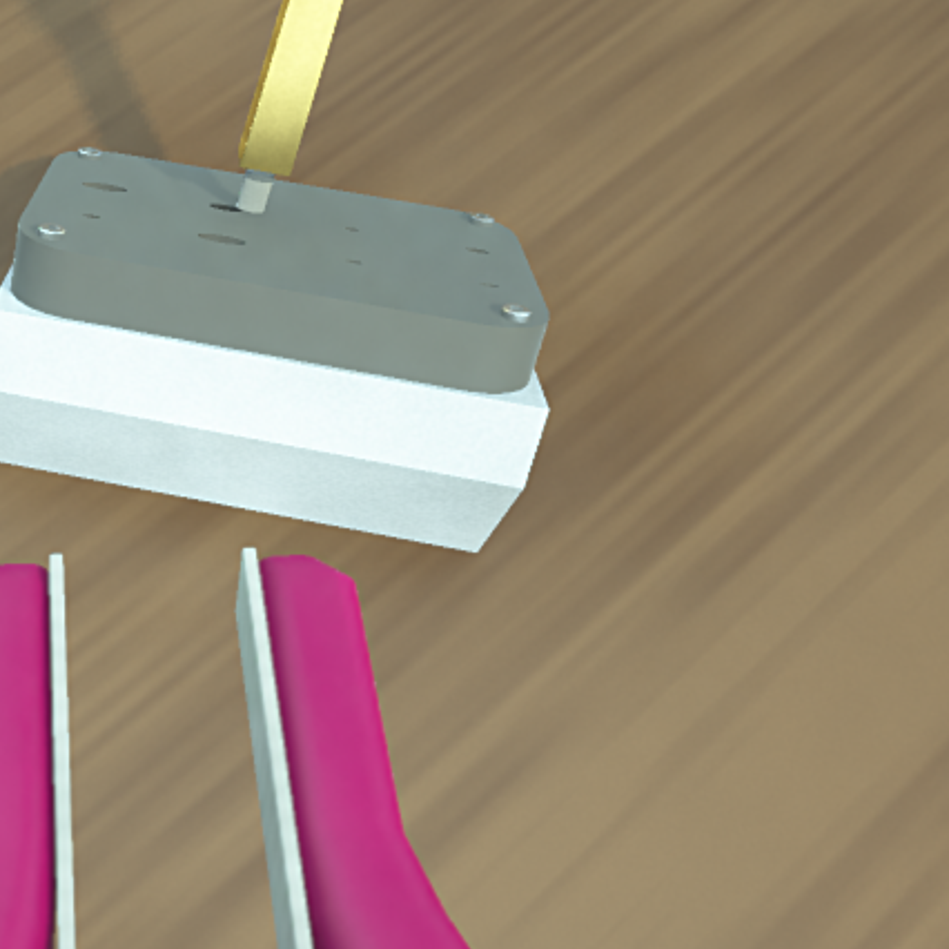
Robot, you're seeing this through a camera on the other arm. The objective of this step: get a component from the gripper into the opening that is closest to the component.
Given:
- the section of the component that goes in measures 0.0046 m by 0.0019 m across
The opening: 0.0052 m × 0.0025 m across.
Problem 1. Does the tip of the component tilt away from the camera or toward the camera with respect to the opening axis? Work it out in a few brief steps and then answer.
If it were straight, the component would be seen about 73° from end-on
It's seen about 63° from end-on
Its rear end leans 73 - 63 = 10° toward the camera, so its tip points away from the camera
Final answer: Away

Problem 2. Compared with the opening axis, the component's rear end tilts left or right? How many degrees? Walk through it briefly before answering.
Tip at x=249, y=209
30 mm back along its center line: x=302, y=32
If it were straight, that would be at x=288, y=18
The difference has a component of 16.3 px right
At about 6.77 px/mm, that's 16.3 / 6.77 = 2.4 mm
Its rear end leans asin(2.4 / 30) = 5° that way, so its tip points left
Final answer: Right, 5°

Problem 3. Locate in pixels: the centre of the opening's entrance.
x=226, y=207

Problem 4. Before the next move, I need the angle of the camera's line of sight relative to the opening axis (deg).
73°

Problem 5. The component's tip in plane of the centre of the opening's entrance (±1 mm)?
Yes

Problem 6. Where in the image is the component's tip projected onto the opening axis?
x=227, y=205

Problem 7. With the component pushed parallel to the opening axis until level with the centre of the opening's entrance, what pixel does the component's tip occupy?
x=249, y=211
